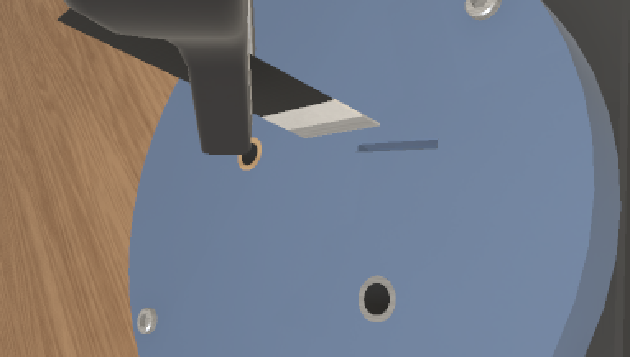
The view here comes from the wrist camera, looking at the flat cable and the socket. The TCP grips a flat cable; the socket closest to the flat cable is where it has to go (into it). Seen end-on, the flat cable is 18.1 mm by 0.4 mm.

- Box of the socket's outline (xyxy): [356, 139, 436, 151]

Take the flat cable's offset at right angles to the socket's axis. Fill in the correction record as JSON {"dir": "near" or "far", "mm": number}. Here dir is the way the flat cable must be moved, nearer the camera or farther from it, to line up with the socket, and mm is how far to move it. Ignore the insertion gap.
{"dir": "far", "mm": 8.4}
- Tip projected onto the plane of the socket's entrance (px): (421, 168)

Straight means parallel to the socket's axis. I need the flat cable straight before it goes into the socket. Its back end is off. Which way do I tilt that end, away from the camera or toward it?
Toward the camera.

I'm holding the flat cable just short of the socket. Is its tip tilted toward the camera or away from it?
Toward the camera.
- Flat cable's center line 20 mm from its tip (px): (243, 83)

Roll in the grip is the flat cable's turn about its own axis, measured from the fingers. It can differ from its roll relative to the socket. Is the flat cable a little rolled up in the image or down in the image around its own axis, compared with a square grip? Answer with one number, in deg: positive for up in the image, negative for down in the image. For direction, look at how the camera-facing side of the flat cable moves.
-24
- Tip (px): (339, 131)

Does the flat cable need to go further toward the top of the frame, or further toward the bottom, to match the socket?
Further toward the top
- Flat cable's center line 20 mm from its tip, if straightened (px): (252, 91)
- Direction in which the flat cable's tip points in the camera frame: [0.77, 0.35, 0.54]
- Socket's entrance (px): (394, 145)

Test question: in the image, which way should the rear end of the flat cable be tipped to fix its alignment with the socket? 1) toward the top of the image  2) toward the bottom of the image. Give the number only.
2

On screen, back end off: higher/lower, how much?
Higher, 2°
